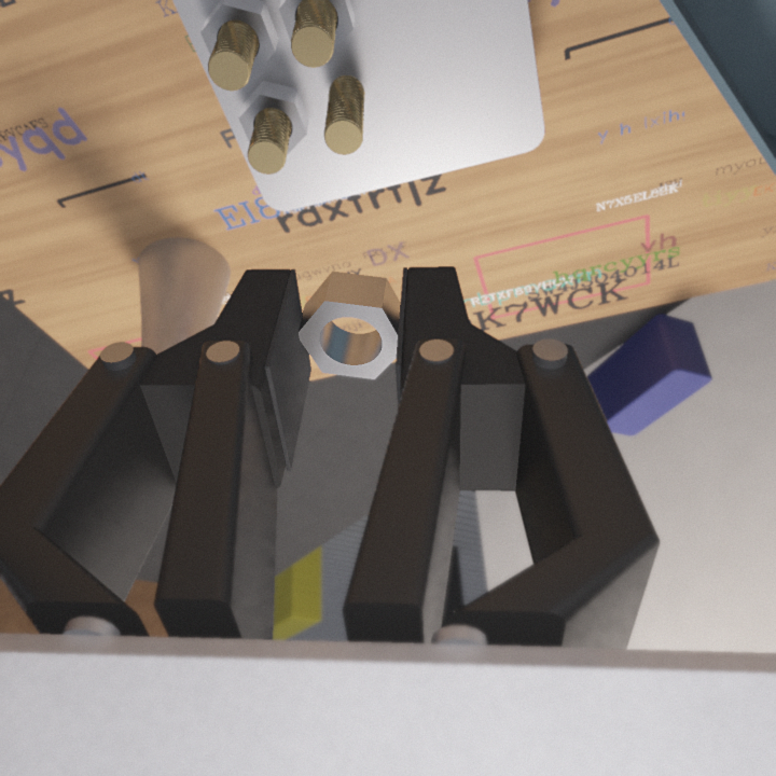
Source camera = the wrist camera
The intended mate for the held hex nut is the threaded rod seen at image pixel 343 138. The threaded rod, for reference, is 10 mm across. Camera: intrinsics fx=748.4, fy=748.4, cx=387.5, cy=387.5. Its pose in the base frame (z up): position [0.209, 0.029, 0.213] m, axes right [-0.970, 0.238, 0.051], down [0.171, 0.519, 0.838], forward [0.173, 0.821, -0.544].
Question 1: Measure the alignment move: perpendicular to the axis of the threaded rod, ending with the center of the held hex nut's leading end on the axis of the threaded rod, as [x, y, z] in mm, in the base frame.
[7.0, 4.9, 0.9]
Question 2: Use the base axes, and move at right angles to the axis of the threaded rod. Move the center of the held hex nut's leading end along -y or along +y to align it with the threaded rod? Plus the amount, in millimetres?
5 mm +y
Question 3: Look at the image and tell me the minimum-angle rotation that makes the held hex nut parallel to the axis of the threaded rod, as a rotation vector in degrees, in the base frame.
[-3, -5, -1]
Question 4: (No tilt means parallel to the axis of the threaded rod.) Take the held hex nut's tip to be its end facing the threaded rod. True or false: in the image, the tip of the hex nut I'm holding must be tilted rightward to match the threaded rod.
False
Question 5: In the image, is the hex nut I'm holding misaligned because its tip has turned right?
Yes
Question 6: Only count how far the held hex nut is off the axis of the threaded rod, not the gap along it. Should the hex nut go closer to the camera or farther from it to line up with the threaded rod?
Farther
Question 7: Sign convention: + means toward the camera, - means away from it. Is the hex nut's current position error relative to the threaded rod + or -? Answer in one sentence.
The error is +.
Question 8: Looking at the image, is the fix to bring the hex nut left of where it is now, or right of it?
The fix is to bring it left.
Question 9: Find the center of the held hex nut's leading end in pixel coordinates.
[357, 310]
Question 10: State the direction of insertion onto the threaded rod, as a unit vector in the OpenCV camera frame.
[0.00, -0.73, 0.69]
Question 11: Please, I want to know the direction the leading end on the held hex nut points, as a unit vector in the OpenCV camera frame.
[0.09, -0.70, 0.71]
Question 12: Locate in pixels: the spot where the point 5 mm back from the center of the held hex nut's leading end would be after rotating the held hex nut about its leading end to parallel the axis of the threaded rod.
[356, 329]
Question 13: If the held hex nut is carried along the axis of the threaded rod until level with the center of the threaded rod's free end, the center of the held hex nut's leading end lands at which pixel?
[365, 112]
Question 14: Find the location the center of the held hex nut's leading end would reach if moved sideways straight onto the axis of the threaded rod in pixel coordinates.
[327, 338]
